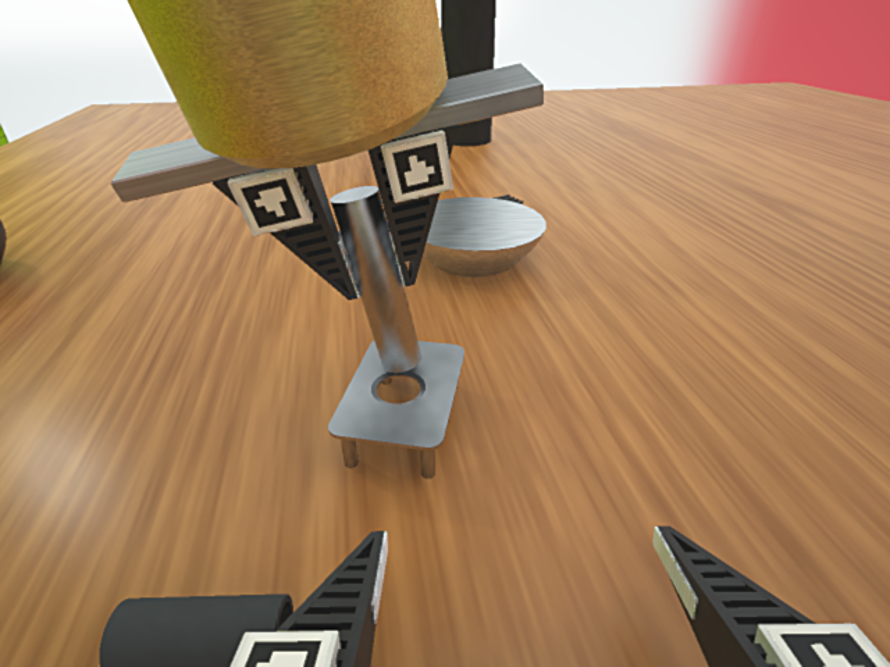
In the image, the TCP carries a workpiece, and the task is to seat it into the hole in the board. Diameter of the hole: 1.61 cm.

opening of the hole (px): (398, 387)
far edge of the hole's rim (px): (397, 373)
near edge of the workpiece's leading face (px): (402, 372)
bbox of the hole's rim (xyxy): [376, 373, 420, 402]
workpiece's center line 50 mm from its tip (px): (366, 236)
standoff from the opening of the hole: 3.3 mm
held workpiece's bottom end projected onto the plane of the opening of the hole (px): (402, 367)
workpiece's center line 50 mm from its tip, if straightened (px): (394, 235)
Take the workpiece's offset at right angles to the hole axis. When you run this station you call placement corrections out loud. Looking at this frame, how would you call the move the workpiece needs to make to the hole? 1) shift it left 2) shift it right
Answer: 1
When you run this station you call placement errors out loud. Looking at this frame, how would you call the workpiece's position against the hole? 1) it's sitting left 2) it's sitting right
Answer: 2
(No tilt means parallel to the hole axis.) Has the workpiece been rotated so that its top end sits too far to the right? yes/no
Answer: no
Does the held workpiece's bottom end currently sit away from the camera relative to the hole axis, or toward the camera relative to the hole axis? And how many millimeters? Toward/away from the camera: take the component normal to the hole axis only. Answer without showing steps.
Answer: away, 11.6 mm
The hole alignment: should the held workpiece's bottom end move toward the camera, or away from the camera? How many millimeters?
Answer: toward, 11.6 mm
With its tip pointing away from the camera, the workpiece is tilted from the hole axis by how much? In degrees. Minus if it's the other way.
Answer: -3.5
